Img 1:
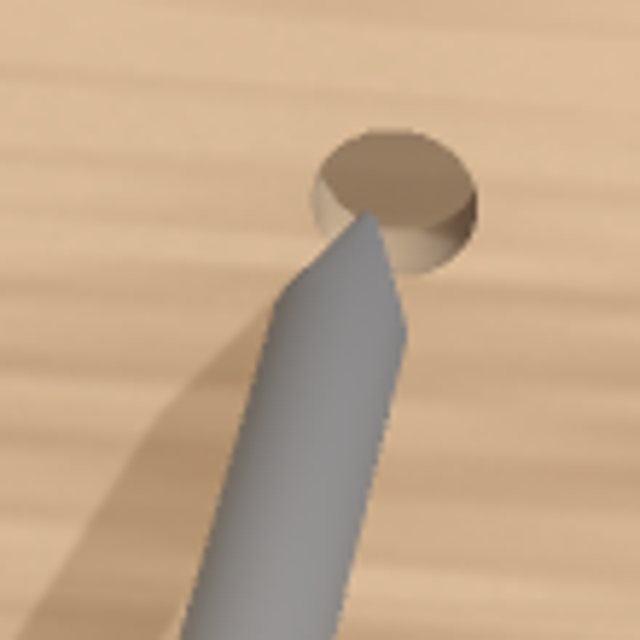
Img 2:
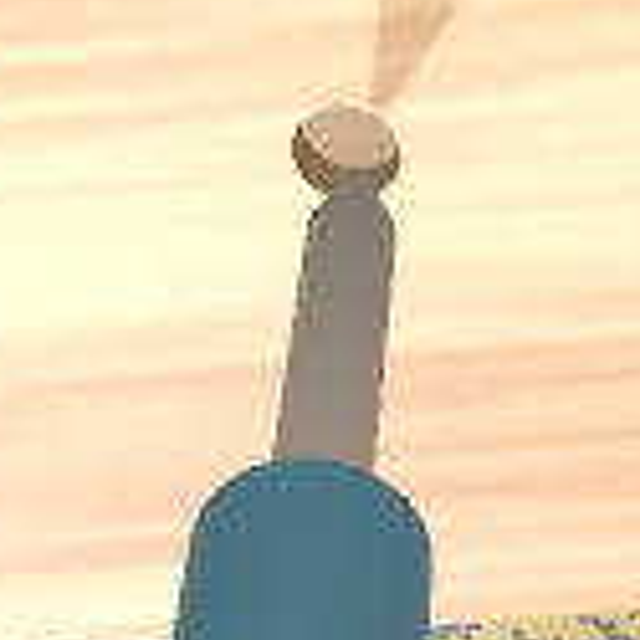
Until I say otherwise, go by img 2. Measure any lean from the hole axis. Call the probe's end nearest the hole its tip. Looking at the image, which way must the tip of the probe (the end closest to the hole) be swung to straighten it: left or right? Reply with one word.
right
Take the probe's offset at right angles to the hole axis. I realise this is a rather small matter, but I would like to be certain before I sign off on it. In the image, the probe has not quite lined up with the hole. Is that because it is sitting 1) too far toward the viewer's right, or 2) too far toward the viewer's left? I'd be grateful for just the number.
1
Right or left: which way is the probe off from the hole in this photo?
It's off to the right.
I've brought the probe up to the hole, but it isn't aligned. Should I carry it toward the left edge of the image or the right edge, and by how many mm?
The left edge, 1.0 mm
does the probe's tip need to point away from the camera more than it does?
no
